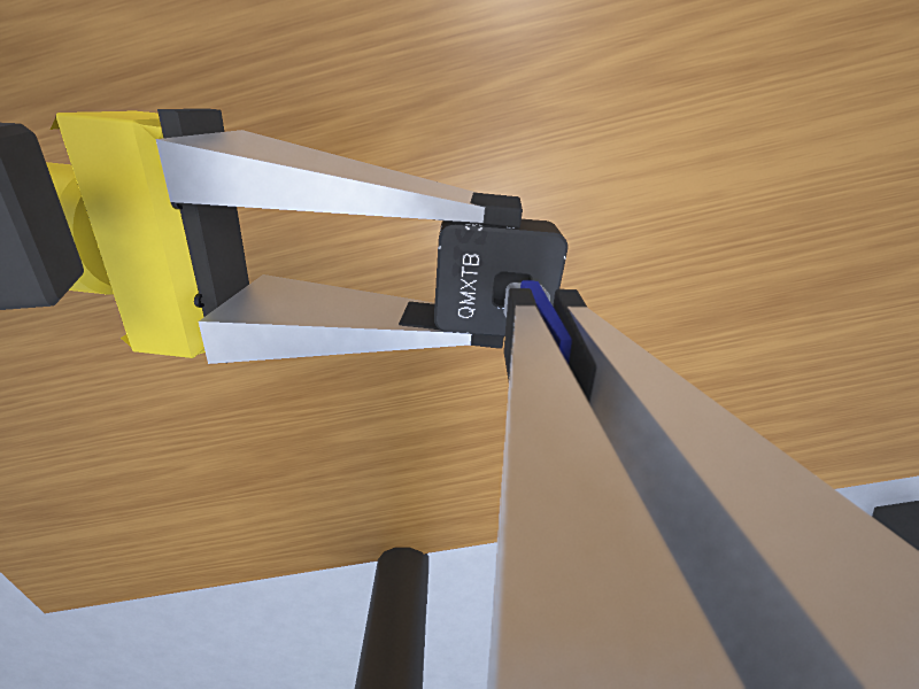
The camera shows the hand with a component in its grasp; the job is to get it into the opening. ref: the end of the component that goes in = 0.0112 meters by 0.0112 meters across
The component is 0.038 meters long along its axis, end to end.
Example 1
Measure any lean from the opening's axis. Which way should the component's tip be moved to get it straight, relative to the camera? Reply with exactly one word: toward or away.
toward
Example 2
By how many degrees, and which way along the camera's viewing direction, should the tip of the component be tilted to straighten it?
3° toward the camera
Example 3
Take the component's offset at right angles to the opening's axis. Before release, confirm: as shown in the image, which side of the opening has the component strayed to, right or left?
Right
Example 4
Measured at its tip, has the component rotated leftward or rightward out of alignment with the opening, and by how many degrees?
Leftward, 8°
